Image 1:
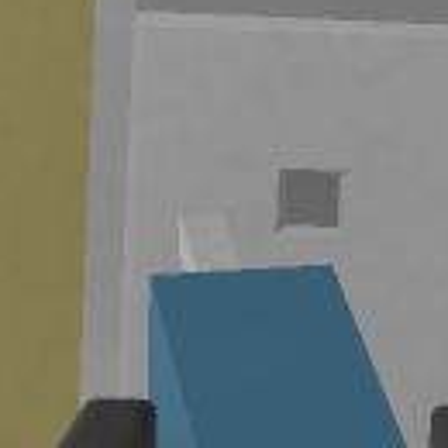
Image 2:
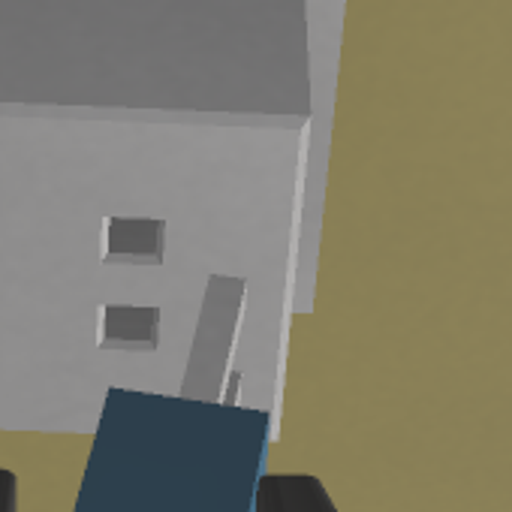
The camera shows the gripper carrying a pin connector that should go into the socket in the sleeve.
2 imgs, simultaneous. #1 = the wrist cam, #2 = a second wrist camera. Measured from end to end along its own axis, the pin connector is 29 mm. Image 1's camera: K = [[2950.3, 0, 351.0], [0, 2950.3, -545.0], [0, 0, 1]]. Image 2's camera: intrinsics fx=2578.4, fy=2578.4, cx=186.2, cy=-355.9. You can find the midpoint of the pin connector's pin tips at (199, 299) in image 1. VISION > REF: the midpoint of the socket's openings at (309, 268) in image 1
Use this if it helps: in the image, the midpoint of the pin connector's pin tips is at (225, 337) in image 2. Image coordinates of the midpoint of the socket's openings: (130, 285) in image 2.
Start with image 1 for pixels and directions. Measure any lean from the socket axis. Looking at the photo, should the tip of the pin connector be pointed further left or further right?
It should be pointed further right.
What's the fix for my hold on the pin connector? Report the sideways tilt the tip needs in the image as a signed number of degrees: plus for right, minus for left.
10°
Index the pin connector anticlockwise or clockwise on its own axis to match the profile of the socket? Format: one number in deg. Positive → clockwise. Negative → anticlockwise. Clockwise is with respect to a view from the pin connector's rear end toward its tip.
2
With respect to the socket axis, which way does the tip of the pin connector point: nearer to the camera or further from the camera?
nearer
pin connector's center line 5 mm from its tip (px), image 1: (218, 364)
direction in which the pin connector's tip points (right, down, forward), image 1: [-0.19, -0.18, 0.97]
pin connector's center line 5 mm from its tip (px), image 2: (204, 425)
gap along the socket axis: 2.9 mm
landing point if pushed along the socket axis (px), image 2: (225, 286)
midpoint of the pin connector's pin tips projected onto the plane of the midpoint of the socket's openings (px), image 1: (201, 268)
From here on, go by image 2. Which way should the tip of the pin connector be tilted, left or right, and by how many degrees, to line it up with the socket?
Left, 10 degrees
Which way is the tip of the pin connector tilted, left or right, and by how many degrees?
Right, 10 degrees
